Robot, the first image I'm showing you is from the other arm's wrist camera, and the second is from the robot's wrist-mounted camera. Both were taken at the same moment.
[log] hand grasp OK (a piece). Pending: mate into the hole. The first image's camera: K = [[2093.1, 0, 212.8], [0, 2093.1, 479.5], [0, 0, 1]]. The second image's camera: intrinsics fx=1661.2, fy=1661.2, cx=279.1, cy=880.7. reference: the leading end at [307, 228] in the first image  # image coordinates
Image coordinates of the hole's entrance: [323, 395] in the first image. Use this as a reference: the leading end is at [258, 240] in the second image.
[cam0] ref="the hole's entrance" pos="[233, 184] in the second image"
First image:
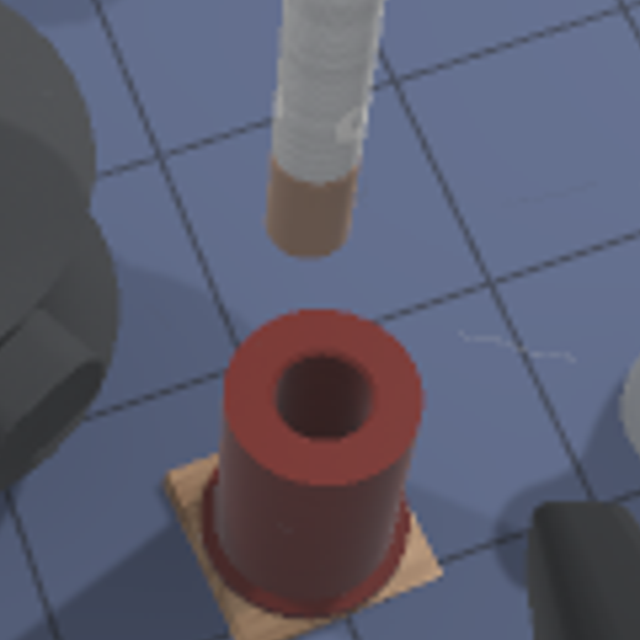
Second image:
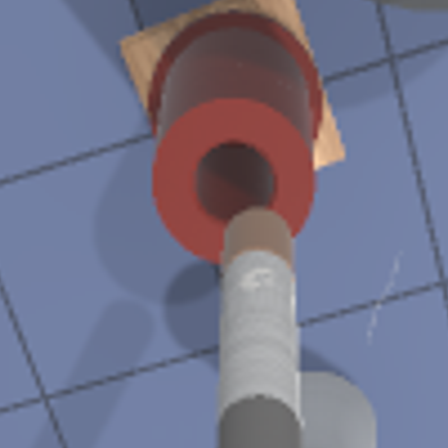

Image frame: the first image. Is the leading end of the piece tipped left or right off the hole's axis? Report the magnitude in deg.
0.0 deg

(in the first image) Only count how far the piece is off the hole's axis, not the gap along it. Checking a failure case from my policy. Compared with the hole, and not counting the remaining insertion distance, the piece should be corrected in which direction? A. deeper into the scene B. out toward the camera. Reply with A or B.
B

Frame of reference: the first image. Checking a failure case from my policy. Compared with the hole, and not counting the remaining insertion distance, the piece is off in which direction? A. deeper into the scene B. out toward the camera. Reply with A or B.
A

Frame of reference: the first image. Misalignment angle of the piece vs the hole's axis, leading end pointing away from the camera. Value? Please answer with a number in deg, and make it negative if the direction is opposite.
-0.1
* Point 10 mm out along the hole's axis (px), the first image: [330, 351]
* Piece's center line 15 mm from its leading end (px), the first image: [317, 140]
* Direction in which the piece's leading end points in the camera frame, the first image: [-0.03, 0.44, 0.90]
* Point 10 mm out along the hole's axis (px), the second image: [232, 211]
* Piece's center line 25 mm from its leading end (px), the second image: [258, 325]
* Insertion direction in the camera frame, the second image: [-0.01, -0.67, 0.74]
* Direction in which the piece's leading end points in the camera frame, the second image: [-0.01, -0.67, 0.74]
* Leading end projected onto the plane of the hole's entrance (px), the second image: [257, 158]
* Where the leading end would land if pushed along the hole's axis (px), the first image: [290, 370]

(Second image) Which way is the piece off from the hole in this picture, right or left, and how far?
Right, 3 mm
